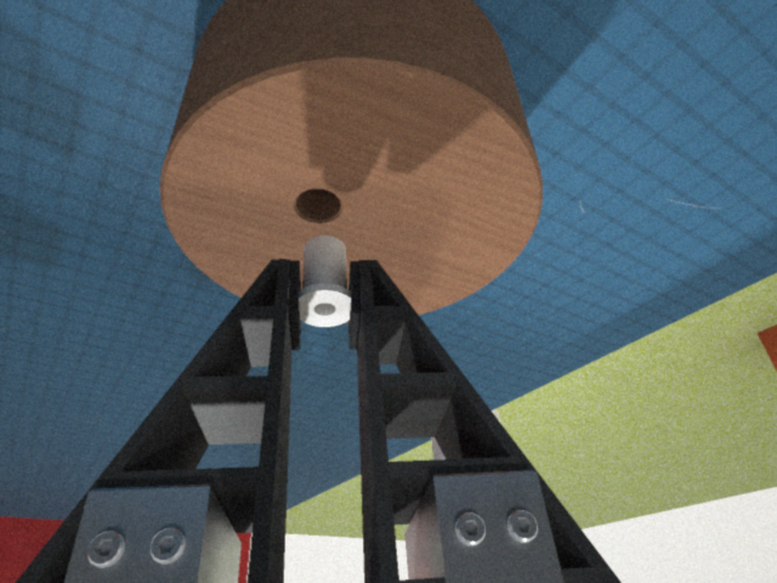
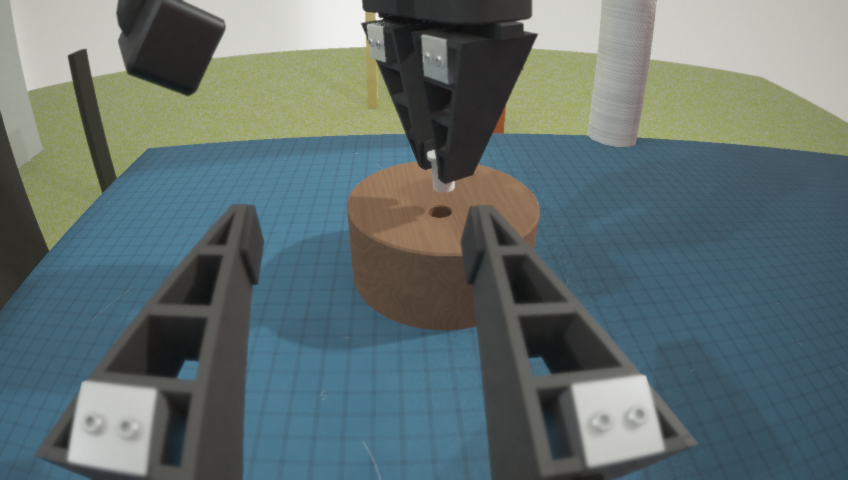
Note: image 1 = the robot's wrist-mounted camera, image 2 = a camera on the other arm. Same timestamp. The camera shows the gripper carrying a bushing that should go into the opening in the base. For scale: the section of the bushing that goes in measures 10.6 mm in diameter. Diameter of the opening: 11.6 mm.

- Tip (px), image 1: (325, 250)
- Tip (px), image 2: (443, 187)
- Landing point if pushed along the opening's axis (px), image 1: (326, 215)

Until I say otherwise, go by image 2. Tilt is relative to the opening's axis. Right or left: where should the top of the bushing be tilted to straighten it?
right

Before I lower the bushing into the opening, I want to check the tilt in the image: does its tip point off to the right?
Yes
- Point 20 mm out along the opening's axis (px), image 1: (315, 268)
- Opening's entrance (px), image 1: (318, 206)

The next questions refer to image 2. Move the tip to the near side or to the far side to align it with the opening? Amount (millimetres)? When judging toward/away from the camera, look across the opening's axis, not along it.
3.5 mm to the near side
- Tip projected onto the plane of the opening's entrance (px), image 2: (442, 207)
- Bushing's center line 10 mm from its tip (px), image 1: (324, 281)
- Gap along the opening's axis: 11.6 mm
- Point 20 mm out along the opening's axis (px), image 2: (440, 175)
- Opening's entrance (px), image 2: (439, 211)
